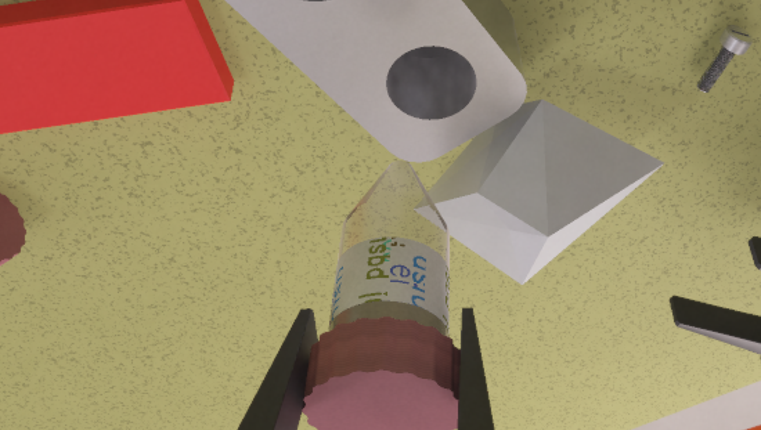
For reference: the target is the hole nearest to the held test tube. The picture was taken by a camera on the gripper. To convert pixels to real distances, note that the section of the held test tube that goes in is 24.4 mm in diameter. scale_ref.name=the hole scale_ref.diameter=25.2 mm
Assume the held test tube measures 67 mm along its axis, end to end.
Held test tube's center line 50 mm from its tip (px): [388, 337]
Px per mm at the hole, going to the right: 3.6
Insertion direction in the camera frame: [-0.09, -0.77, 0.63]
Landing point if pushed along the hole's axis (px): [397, 76]
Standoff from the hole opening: 37 mm
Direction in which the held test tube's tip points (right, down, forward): [-0.02, -0.77, 0.64]
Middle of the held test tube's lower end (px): [400, 169]
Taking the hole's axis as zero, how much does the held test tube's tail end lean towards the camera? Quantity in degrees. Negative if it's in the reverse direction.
0.4
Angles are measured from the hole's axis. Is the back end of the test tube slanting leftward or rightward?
It slants leftward.
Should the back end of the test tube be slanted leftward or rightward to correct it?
It should be slanted rightward.
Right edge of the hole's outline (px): [476, 83]
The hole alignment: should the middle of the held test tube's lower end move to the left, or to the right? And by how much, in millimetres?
Right, 9 mm
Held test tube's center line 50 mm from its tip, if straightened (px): [405, 338]
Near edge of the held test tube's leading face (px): [399, 160]
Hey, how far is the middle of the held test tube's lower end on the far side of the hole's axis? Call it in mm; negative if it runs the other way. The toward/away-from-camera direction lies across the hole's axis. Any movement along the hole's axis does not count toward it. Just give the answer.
-3
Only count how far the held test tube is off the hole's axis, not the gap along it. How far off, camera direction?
3 mm too close to the camera.
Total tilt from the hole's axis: 3.8 degrees
